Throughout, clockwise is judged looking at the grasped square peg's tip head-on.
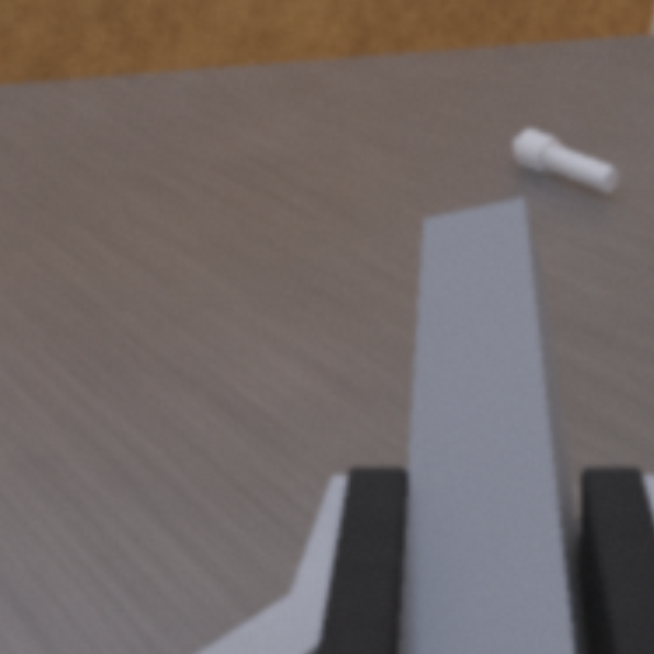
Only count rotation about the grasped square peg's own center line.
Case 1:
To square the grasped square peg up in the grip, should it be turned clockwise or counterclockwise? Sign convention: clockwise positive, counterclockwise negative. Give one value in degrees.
-14
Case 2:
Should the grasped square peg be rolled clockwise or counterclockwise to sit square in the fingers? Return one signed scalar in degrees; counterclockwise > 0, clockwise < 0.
14
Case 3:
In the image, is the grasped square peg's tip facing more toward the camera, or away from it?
away
